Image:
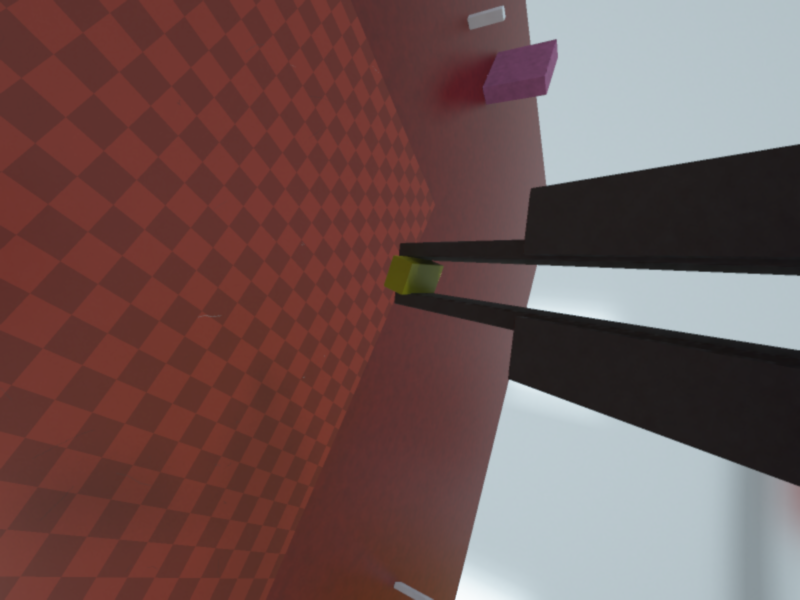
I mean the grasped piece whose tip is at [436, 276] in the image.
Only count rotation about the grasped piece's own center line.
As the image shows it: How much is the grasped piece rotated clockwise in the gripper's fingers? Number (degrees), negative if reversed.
+16
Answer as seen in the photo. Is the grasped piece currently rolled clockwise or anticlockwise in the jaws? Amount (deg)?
16° clockwise
